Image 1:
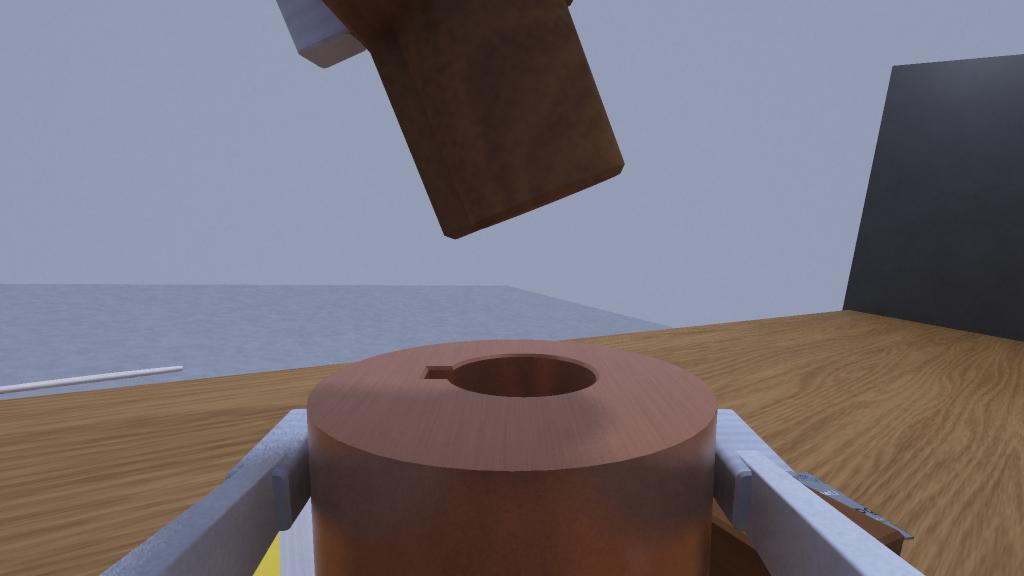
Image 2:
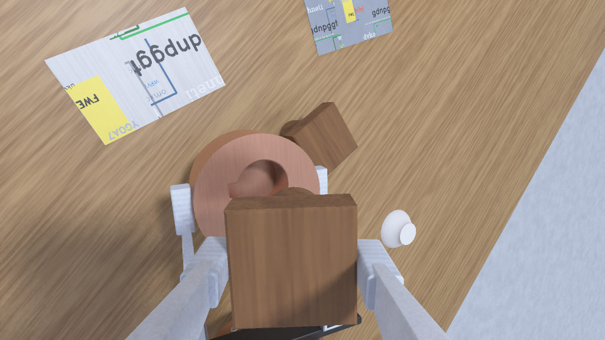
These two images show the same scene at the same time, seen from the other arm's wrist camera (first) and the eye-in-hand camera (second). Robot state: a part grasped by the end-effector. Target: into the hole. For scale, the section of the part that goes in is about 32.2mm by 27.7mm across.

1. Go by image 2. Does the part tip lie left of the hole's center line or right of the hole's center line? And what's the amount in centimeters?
right, 0.5 cm
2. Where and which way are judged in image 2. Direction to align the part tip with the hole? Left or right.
left
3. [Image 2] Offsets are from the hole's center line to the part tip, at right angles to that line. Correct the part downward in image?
No
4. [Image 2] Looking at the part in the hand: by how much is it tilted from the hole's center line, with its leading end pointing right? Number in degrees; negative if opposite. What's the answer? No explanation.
21
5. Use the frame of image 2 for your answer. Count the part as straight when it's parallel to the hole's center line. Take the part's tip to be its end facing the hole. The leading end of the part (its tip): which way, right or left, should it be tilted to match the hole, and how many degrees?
Left, 21°
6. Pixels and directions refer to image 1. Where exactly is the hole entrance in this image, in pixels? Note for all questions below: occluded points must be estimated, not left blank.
[522, 372]
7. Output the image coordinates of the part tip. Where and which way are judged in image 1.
[549, 202]
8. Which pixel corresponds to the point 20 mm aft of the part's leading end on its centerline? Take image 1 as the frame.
[506, 89]
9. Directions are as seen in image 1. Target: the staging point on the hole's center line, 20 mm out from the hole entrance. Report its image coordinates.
[522, 267]
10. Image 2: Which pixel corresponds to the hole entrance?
[264, 186]
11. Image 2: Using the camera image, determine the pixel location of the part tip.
[294, 216]
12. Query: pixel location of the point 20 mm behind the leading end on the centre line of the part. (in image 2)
[293, 233]
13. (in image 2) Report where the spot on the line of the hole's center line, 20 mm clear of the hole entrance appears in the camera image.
[275, 195]
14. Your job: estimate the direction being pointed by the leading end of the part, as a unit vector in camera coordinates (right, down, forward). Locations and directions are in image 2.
[-0.02, -0.19, 0.98]
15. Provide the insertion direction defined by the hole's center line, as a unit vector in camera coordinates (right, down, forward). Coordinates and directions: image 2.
[-0.38, -0.17, 0.91]
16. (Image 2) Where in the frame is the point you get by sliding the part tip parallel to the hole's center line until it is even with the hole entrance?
[273, 198]
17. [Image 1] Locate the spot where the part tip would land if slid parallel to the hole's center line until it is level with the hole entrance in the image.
[547, 383]
